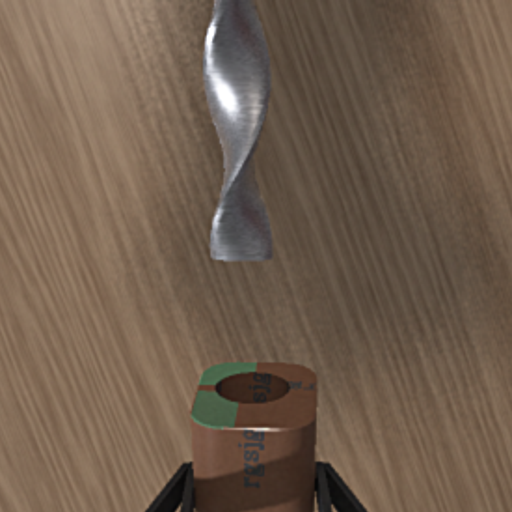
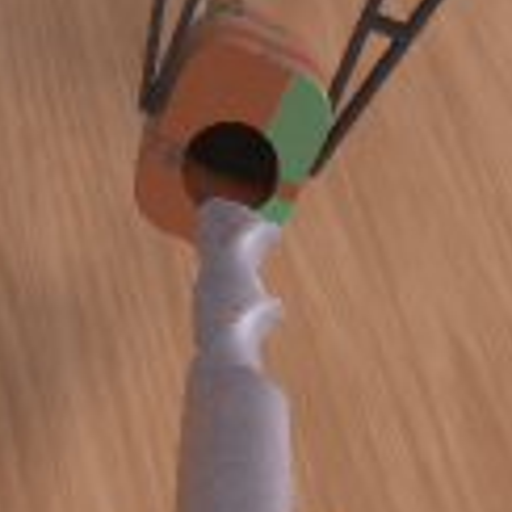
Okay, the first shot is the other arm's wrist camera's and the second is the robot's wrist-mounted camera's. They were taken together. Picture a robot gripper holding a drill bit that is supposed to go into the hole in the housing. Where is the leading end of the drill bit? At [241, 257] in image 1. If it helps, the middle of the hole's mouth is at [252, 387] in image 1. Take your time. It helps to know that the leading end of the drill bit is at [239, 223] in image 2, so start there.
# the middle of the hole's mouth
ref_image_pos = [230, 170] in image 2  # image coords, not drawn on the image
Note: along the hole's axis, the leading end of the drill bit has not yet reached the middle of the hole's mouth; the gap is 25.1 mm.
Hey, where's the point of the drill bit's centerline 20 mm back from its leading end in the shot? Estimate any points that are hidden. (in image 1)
[238, 139]
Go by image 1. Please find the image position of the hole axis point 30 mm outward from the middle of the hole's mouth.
[250, 231]
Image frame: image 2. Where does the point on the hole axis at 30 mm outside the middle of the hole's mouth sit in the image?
[230, 221]
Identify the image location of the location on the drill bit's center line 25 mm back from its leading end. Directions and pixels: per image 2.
[238, 287]
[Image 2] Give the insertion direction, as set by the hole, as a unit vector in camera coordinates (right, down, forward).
[-0.02, -0.39, 0.92]
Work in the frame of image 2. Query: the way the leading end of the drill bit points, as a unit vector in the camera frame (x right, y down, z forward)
[0.00, -0.45, 0.89]
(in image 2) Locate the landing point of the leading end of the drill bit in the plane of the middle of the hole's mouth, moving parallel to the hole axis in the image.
[238, 180]
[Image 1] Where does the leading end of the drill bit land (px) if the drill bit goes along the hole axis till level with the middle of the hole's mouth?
[244, 385]
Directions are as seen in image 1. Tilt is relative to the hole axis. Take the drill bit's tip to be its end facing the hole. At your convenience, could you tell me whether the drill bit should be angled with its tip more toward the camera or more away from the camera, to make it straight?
Away
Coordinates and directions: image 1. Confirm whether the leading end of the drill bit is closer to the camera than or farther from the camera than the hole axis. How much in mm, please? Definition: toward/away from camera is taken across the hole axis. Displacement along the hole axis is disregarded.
1.0 mm farther
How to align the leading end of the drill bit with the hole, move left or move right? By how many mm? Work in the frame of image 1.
1.7 mm right
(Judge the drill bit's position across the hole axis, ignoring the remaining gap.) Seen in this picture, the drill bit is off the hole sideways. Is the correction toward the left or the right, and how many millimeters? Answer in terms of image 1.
Toward the right, 1.7 mm
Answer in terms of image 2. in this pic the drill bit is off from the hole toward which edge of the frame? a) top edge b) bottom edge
b
